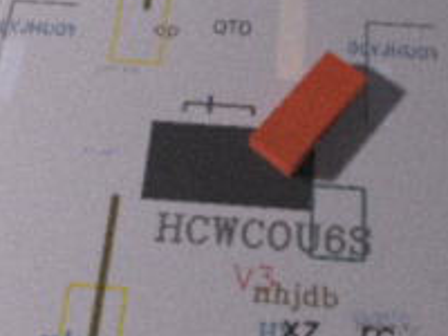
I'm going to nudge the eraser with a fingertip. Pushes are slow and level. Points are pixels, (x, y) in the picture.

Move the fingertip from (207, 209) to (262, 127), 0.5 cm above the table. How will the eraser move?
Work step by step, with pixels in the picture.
In the picture, it goes mostly up.
The center of mass is at (309, 111).
The push's line passes left of the center of mass.
Pushing up, left of the center of mass, turns it clockwise.
Answer: It slides, and turns clockwise by about 15° (seen from above).
